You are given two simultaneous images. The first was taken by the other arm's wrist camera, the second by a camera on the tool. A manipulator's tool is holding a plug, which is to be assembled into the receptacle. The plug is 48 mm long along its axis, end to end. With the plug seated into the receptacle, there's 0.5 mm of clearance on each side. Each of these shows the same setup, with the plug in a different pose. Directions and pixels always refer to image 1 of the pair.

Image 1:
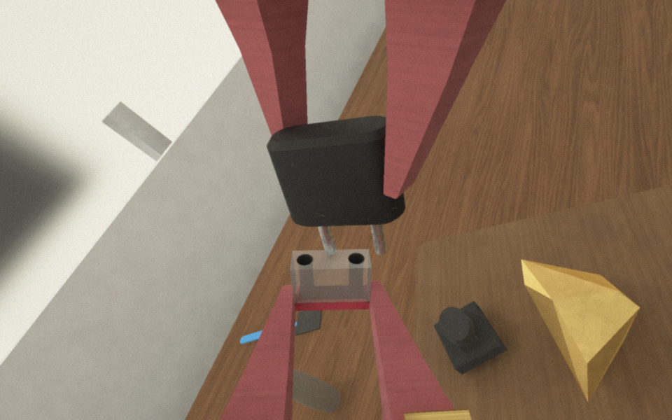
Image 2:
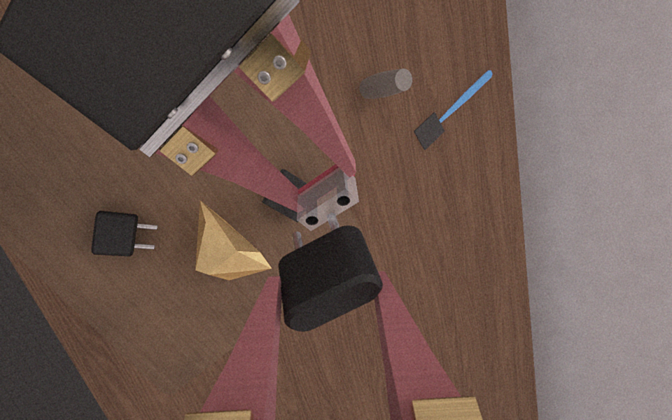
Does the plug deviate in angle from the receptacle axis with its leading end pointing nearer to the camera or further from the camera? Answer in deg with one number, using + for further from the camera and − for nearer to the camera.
-1
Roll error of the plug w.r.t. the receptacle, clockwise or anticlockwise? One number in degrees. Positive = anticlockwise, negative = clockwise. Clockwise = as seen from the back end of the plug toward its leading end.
-13
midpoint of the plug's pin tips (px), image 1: (356, 251)
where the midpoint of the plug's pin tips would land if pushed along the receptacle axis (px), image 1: (356, 256)
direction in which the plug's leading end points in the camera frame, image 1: [0.21, 0.81, 0.55]
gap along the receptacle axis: 2.2 mm

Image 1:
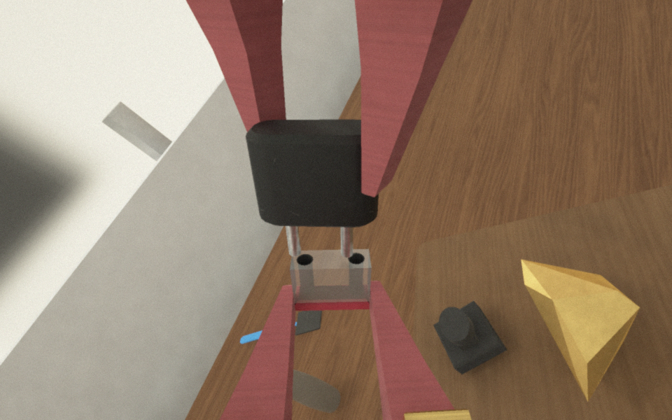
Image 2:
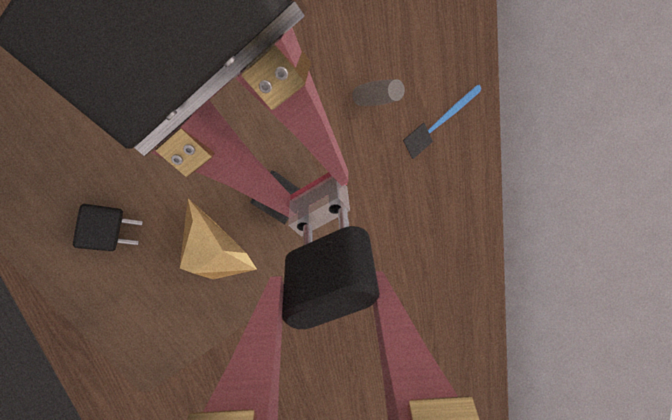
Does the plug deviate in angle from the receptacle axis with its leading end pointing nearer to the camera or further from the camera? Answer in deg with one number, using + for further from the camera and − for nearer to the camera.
-1
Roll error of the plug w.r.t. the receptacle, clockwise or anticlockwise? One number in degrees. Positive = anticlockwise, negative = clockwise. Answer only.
-4
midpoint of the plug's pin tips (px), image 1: (321, 253)
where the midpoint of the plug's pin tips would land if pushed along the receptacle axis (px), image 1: (321, 259)
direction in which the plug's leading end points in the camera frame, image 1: [0.02, 0.83, 0.56]
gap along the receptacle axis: 2.6 mm

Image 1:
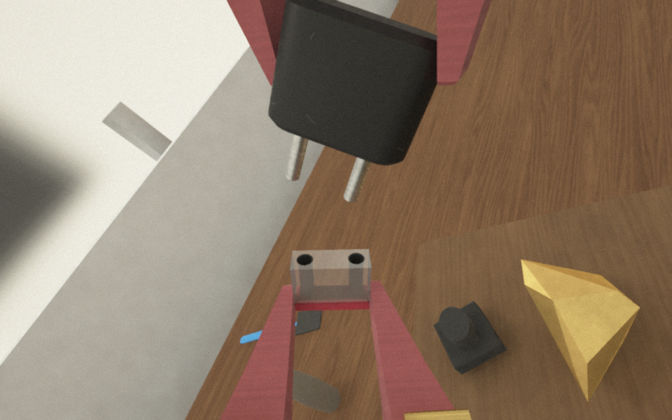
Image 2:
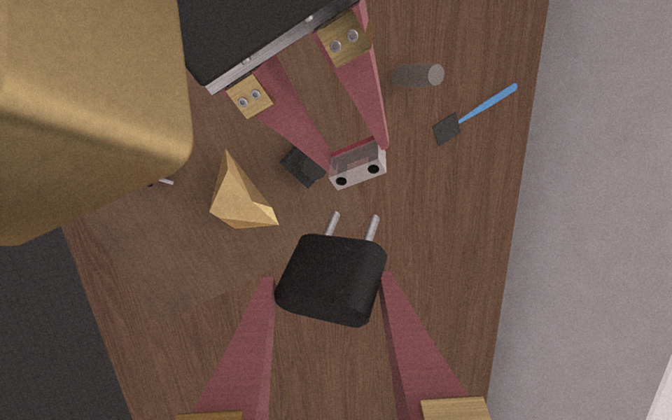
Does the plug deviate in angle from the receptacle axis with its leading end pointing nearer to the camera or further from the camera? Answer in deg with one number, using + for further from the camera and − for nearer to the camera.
3
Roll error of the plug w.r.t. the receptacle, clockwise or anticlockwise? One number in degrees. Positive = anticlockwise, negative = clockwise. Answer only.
-15
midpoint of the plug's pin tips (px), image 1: (320, 188)
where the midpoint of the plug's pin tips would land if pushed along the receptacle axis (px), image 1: (324, 266)
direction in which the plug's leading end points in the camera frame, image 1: [-0.26, 0.77, 0.58]
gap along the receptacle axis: 32.6 mm
